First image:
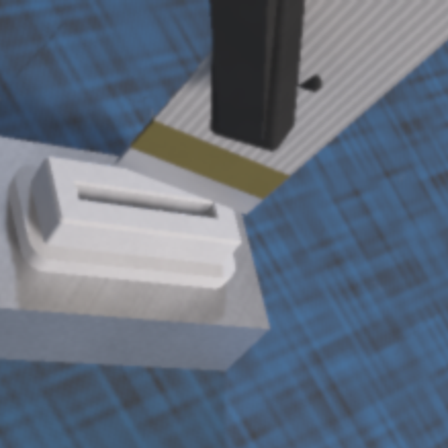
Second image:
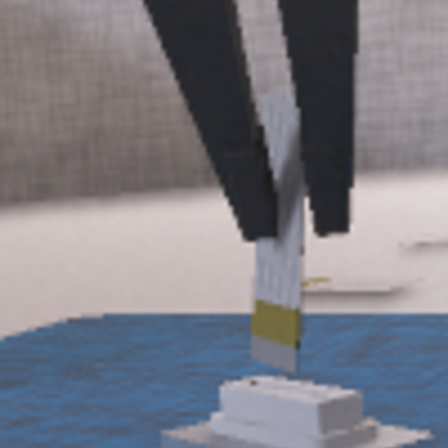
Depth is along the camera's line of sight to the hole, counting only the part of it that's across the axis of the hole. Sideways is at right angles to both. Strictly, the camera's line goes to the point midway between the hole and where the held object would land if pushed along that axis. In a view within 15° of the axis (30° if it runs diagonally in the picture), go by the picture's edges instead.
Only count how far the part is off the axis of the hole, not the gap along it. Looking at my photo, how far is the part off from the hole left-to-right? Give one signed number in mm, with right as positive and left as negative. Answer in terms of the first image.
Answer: +2 mm

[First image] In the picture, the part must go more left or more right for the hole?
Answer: More left

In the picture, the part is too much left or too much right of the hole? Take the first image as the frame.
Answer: Too much right

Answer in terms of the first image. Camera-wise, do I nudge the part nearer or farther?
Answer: nearer

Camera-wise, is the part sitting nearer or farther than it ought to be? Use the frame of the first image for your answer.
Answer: farther

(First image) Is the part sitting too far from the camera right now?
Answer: Yes

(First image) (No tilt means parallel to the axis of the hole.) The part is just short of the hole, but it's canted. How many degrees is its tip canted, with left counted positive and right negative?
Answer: +5°

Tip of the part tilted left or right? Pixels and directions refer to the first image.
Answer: Left

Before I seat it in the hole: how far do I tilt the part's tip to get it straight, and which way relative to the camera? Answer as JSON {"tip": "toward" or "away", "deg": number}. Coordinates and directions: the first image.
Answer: {"tip": "toward", "deg": 7}

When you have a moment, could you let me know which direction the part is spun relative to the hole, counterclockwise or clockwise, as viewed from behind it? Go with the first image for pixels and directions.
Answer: Clockwise

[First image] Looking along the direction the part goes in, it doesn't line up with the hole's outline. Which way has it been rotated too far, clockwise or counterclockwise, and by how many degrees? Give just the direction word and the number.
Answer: clockwise 13

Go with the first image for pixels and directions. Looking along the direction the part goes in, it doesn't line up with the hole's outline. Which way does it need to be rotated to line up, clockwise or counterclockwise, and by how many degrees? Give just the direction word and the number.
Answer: counterclockwise 13

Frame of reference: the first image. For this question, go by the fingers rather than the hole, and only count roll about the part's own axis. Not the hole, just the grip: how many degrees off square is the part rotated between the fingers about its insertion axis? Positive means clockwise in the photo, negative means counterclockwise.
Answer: -32°
